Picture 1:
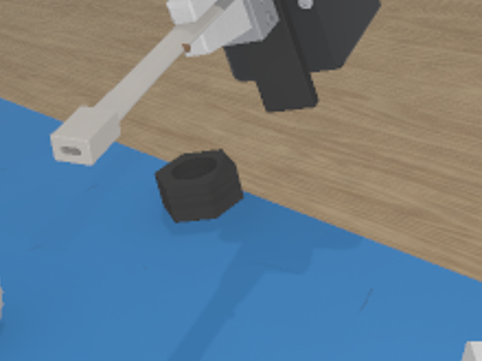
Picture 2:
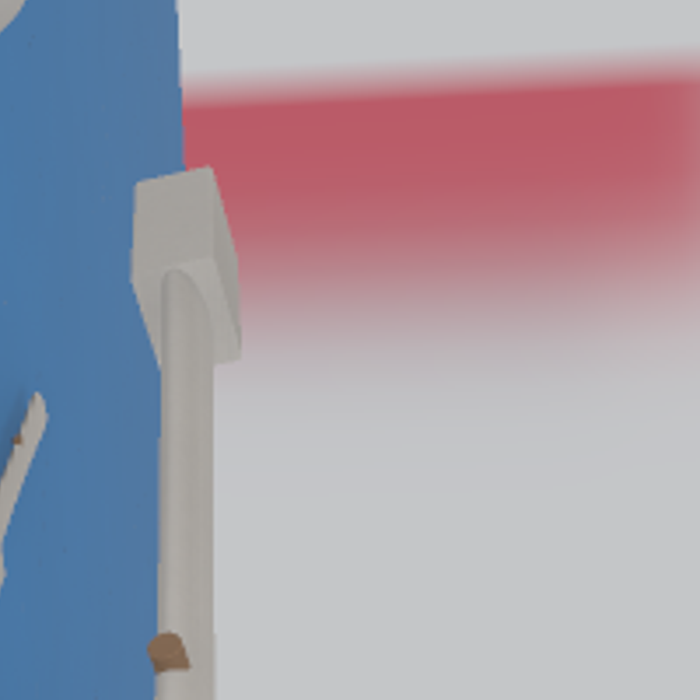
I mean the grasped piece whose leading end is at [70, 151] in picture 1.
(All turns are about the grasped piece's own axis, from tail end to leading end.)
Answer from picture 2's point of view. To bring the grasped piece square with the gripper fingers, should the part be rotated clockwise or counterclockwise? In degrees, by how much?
14 degrees clockwise

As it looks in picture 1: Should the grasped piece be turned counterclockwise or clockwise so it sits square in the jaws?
counterclockwise

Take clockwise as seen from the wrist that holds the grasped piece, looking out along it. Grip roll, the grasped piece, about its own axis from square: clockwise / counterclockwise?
counterclockwise
